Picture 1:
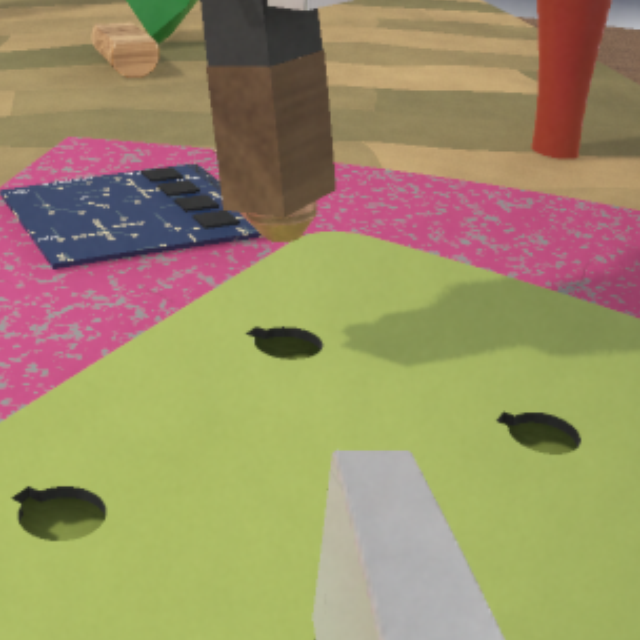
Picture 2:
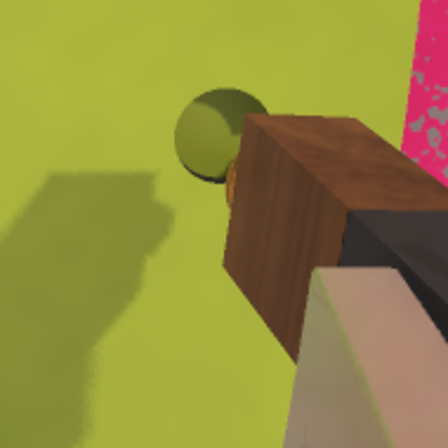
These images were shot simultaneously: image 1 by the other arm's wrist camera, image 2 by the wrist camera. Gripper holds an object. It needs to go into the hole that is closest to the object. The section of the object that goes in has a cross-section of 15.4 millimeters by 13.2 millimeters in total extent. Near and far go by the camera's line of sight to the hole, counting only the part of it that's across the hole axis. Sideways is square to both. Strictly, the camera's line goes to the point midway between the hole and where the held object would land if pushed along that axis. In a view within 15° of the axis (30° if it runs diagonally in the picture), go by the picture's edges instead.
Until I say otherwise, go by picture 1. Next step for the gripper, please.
Tilt the object's back end 7° right and 3° closer to the camera, pivoting on its tip. Twist it 3° counterclockwise, as seen from its back end. Shift the object 0.2 cm right and 0.4 cm farther from the camera. Then guide it straight in.
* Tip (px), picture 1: (283, 236)
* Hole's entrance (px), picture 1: (288, 342)
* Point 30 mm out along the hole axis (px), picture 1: (296, 204)
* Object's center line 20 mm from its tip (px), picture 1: (274, 134)
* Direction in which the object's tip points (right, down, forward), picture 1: [0.15, 0.85, 0.51]
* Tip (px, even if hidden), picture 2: (265, 169)
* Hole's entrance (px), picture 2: (223, 136)
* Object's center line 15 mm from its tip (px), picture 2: (315, 218)
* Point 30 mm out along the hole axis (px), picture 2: (272, 223)
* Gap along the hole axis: 2.5 cm
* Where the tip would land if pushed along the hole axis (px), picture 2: (225, 104)
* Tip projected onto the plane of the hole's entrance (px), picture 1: (277, 352)
